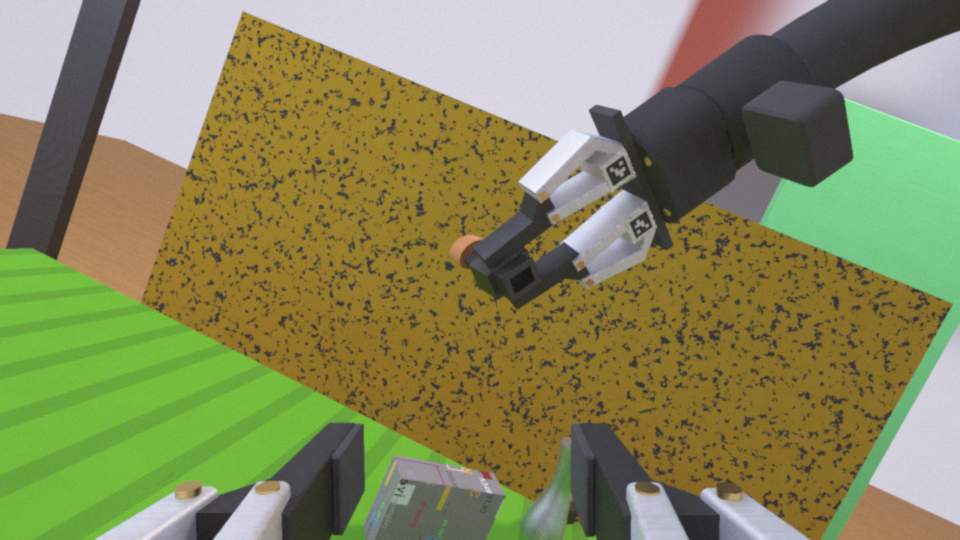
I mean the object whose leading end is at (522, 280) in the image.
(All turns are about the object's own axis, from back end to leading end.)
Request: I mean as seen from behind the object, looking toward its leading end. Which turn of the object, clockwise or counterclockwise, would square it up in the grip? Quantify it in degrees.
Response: clockwise, 9 deg
